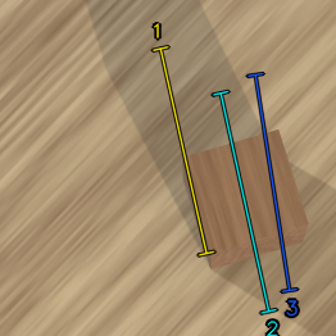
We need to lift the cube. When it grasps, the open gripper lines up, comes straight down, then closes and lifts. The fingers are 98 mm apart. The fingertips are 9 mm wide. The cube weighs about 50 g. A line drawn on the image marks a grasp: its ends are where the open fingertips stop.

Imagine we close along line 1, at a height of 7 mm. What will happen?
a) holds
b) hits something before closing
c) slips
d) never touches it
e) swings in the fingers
b
